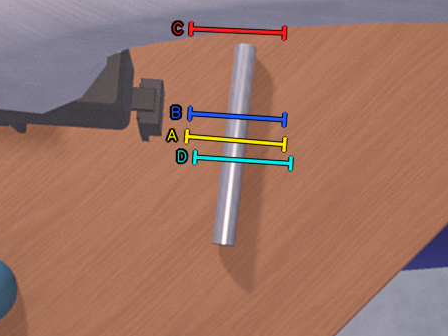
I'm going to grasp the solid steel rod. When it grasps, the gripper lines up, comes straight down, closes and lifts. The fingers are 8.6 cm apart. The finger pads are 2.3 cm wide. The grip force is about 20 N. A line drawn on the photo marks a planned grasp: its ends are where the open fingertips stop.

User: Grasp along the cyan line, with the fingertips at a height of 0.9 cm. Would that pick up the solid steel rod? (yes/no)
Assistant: yes
